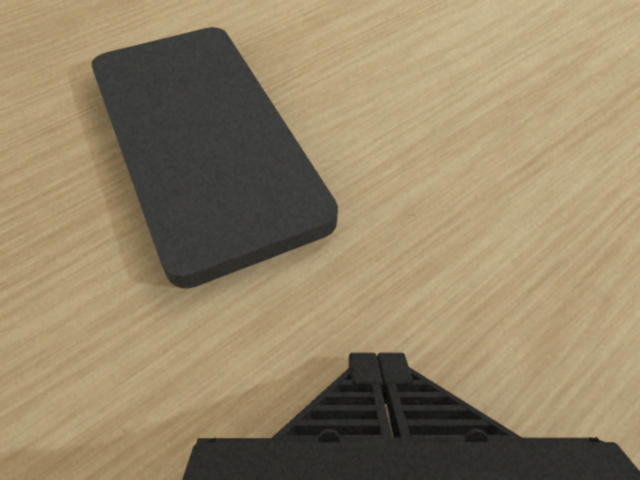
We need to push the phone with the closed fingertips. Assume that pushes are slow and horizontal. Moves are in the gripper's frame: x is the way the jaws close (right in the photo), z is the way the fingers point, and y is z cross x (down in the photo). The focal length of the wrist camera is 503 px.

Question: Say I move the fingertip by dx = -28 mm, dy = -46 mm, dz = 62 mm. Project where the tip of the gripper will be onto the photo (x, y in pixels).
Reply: (296, 187)

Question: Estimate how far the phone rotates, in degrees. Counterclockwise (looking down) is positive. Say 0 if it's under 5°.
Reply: 6

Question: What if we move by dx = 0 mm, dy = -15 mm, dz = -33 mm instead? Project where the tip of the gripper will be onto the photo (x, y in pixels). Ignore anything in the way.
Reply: (393, 379)
